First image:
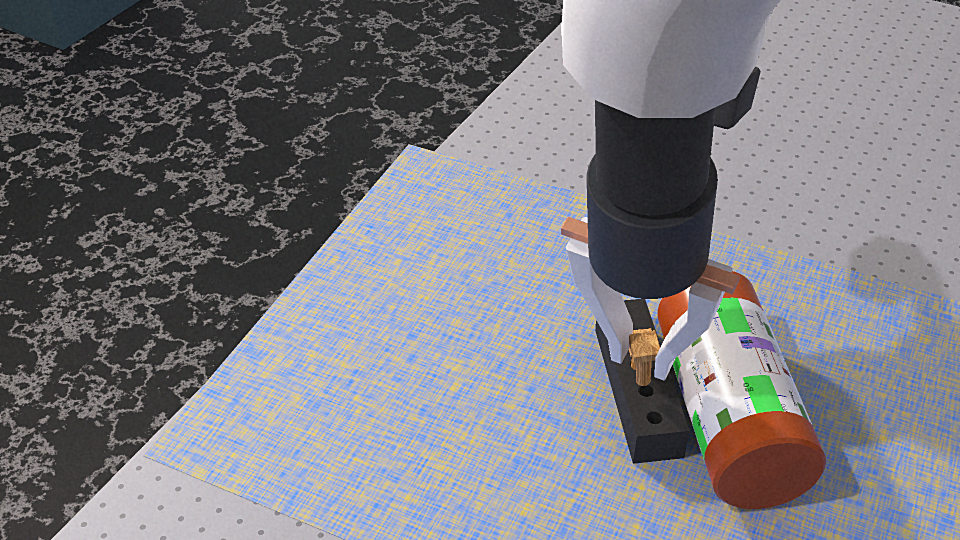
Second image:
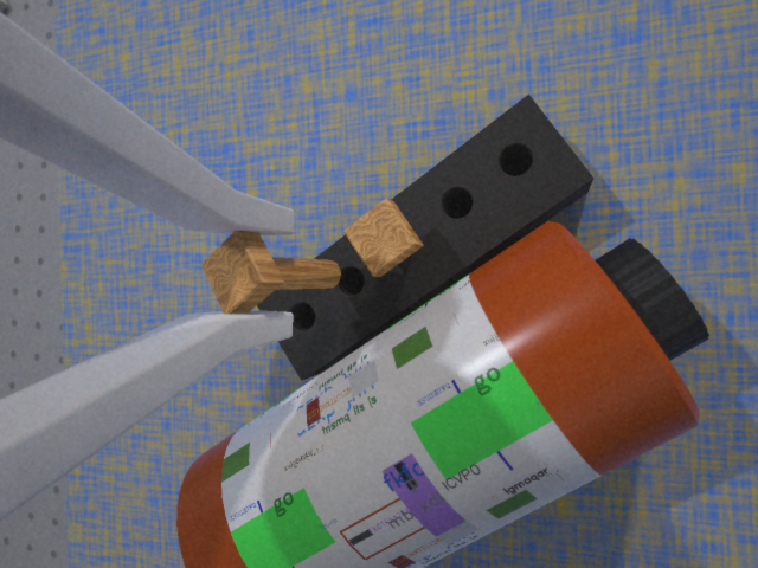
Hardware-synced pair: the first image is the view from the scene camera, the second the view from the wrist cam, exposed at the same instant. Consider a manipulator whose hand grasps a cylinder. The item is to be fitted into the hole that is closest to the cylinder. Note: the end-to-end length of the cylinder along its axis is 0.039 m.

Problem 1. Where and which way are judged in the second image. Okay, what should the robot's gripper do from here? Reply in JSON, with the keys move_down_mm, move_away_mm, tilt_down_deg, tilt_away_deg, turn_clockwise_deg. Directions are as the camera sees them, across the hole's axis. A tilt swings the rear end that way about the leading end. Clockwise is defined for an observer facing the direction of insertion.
{"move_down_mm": 2.0, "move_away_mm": -2.6, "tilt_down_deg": -1, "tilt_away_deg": -12, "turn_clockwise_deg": 0}
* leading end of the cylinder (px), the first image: (643, 379)
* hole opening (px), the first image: (646, 390)
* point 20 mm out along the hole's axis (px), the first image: (649, 366)
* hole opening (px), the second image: (350, 281)
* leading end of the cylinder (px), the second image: (329, 274)
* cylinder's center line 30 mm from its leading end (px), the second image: (256, 273)
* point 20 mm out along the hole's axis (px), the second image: (324, 280)
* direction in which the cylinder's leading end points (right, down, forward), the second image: [0.50, -0.01, 0.86]
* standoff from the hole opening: 10.7 mm
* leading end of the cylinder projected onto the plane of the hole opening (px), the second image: (342, 274)
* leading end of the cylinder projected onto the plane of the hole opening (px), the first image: (641, 392)
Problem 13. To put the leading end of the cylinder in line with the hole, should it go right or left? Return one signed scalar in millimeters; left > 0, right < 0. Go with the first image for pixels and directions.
-2.6
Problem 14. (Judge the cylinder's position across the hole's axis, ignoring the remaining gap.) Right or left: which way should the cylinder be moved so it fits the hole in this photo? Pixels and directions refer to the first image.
right
